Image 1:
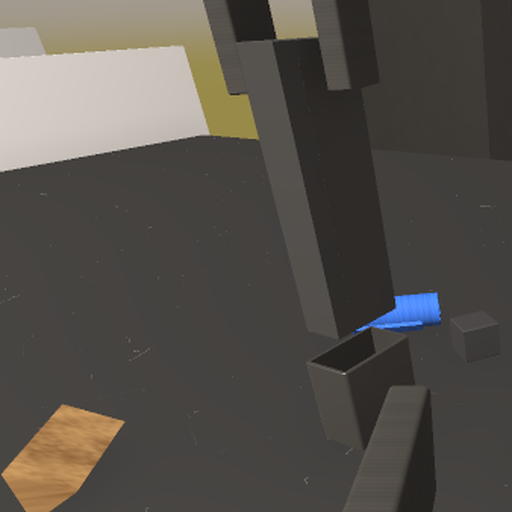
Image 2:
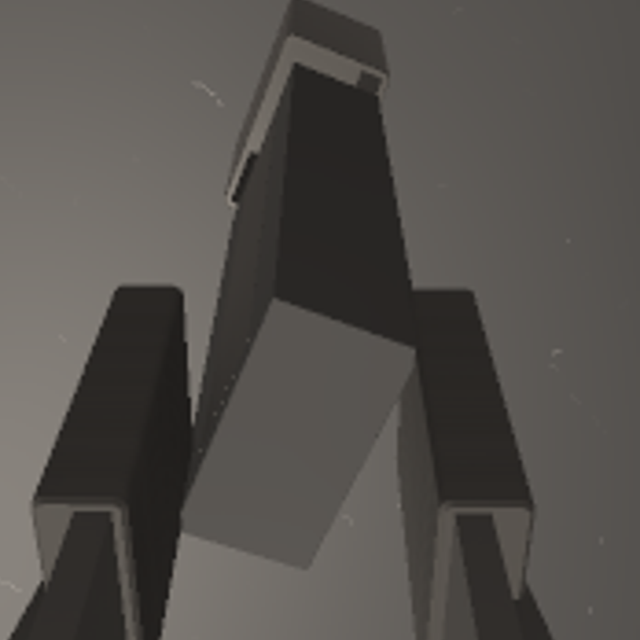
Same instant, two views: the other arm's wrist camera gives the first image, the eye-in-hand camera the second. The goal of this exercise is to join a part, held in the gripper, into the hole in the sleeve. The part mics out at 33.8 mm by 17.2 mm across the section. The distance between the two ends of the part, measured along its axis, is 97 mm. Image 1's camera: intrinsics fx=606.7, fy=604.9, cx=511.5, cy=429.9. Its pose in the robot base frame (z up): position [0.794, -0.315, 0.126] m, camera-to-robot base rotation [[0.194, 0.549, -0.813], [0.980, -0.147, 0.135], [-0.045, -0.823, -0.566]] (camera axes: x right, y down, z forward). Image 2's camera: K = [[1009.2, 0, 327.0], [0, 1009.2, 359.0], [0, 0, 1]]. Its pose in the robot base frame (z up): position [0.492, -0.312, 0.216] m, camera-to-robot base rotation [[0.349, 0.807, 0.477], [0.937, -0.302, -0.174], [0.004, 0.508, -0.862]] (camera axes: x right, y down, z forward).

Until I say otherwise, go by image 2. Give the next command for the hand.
It's lined up and straight, so guide it straight in.

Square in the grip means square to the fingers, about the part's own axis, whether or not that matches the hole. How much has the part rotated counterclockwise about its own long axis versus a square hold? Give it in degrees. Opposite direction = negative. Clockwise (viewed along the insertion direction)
-21.6
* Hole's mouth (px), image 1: (358, 348)
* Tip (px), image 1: (353, 319)
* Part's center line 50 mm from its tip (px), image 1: (327, 192)
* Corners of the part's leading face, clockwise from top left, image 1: (307, 331), (366, 301), (396, 308), (339, 340)
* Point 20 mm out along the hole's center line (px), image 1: (349, 303)
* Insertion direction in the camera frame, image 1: [0.05, 0.82, 0.57]
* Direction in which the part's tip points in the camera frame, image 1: [0.04, 0.82, 0.56]
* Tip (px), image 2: (303, 158)
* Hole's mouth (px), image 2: (304, 141)
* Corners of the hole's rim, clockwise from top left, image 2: (292, 40), (383, 78), (315, 233), (230, 201)
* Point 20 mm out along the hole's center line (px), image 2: (302, 175)
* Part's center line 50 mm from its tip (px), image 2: (299, 267)
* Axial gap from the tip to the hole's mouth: 13 mm
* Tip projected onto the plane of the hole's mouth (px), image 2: (304, 138)
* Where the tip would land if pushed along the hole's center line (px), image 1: (359, 347)
